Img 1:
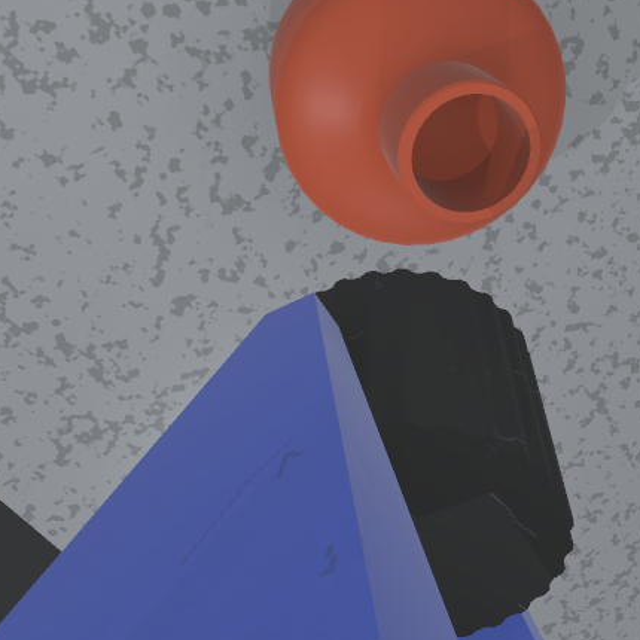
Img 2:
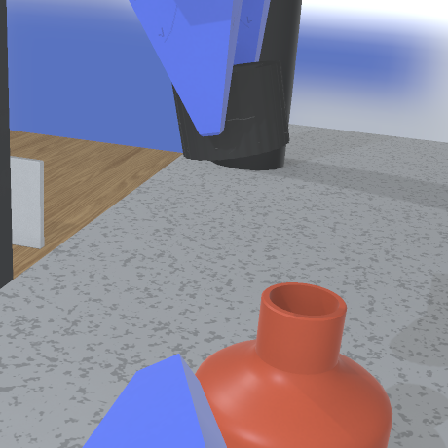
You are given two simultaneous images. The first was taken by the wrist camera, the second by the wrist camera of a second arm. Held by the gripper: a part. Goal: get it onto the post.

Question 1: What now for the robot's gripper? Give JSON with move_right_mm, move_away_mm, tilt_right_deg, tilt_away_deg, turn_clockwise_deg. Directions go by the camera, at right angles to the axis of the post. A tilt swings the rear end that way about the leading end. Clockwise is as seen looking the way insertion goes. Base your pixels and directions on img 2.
{"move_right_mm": 24.6, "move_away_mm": -2.5, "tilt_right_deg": 13, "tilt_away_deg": 0, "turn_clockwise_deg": 0}
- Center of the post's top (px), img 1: (471, 154)
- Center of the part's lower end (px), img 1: (399, 377)
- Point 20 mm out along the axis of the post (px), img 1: (513, 195)
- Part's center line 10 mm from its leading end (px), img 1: (401, 444)
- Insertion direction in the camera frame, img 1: [-0.19, -0.36, 0.91]
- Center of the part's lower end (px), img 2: (236, 147)
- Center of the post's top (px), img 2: (304, 299)
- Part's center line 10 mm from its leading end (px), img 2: (231, 112)
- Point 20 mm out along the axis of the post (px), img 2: (313, 236)
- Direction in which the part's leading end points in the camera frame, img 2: [0.14, 0.94, 0.30]
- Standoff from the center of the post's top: 42.9 mm
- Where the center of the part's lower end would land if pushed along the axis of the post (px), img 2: (223, 285)
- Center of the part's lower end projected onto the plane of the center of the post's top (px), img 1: (348, 232)
